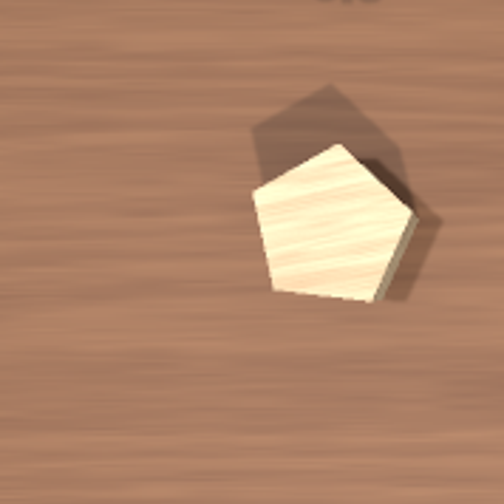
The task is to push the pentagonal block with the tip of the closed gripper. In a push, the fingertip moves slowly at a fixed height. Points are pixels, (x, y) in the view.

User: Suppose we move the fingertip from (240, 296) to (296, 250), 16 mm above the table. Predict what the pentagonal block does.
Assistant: It slides along with almost no turn.
